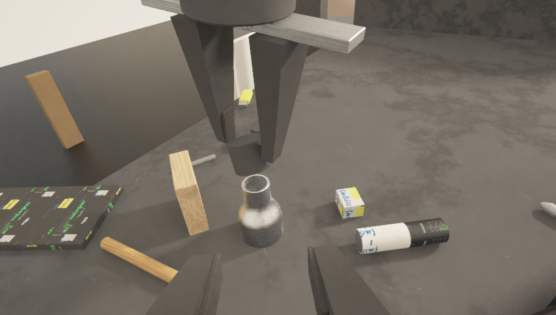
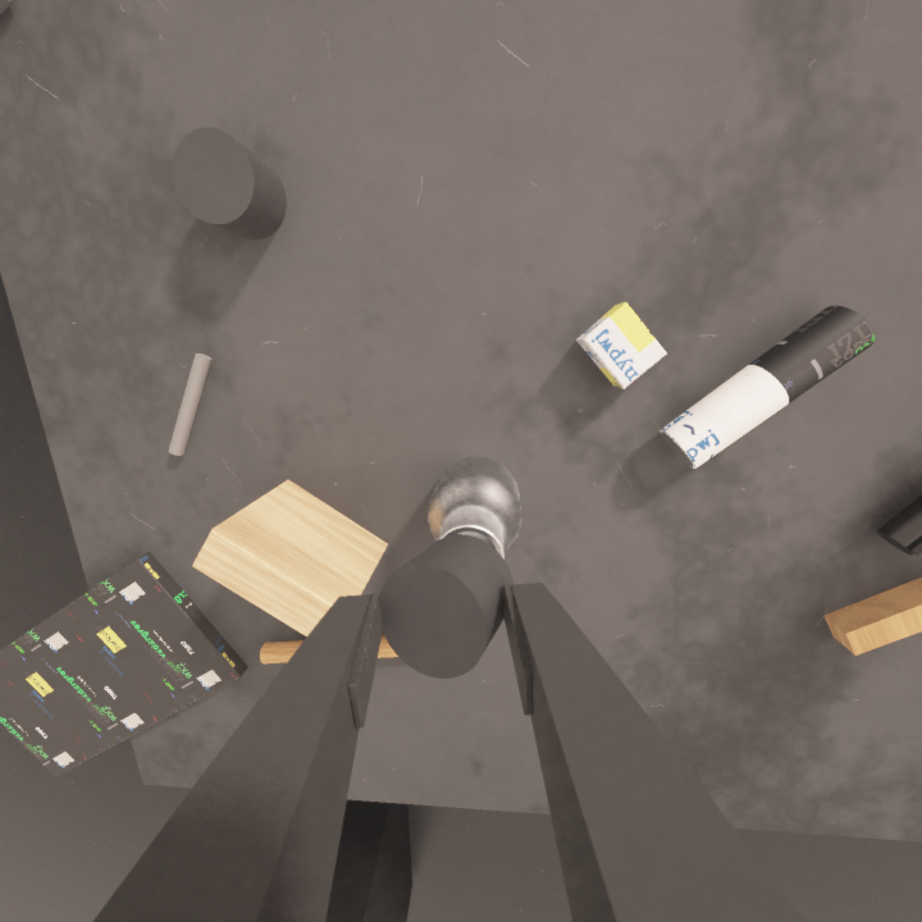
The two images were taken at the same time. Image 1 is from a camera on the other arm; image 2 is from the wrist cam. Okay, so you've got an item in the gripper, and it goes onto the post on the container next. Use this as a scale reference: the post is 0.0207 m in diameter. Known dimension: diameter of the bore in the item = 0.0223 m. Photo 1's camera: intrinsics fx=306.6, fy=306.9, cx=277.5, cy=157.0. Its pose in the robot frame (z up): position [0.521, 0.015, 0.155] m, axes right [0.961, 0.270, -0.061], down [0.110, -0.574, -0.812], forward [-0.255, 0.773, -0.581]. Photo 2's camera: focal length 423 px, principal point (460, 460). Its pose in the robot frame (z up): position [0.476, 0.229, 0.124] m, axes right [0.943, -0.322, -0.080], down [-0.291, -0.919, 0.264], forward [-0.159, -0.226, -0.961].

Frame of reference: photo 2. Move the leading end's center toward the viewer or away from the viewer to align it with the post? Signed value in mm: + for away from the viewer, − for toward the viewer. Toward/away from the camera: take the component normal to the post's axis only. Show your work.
Photo 2: leading end at (466, 582), post at (469, 557)
Photo 1: leading end at (253, 167), post at (255, 182)
Let g be the gap along the axis, d the offset away from photo 2's camera, and s the offset to the right in photo 2
s ≈ 0.0 mm
In photo 2 it looks 6.3 mm out along the axis: 0.48 g + 0.88 d = 6.3
In photo 1 it looks 10.6 mm out along the axis: 0.77 g - 0.42 d - 0.48 s = 10.6
Solving: g = 13.6 mm, d = -0.3 mm
=> 0.3

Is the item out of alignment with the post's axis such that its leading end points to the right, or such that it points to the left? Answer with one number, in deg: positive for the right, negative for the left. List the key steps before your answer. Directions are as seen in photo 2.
Leading end at (466, 582)
20 mm back along its center line: (432, 618)
If it were straight, that would be at (459, 631)
The difference has a component of 28.9 px to the left
At about 4.53 px/mm, that's 28.9 / 4.53 = 6.4 mm
Its rear end leans asin(6.4 / 20) = 19° that way, so its leading end points to the right
=> 19

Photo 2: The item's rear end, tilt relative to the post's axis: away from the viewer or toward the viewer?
toward

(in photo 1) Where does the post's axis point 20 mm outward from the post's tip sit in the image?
(252, 160)

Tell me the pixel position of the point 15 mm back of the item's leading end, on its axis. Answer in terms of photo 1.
(247, 148)

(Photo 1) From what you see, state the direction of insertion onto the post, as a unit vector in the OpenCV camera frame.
[0.06, 0.81, 0.58]

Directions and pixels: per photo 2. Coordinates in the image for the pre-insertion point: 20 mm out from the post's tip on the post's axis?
(464, 596)

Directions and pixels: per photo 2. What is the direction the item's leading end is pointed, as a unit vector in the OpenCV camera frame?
[0.38, -0.14, 0.91]

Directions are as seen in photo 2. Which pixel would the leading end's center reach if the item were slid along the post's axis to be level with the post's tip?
(469, 557)

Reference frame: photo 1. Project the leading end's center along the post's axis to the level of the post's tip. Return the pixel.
(255, 182)
